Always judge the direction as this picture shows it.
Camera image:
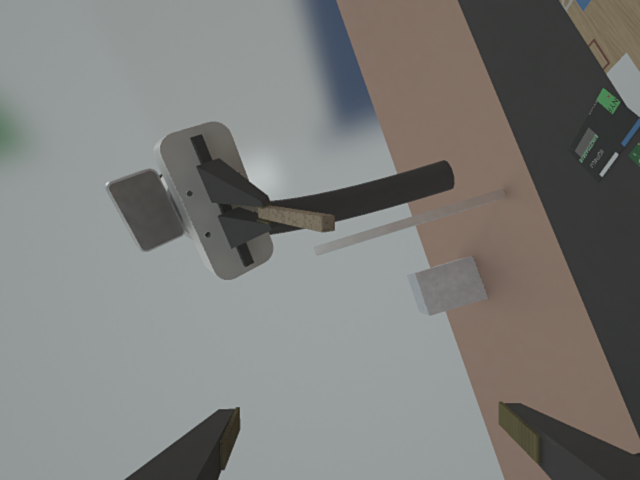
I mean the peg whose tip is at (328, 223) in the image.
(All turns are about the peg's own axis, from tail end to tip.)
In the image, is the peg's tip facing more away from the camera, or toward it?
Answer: toward

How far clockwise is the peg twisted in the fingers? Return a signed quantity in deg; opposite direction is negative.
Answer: +18

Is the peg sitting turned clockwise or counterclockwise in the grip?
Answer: clockwise
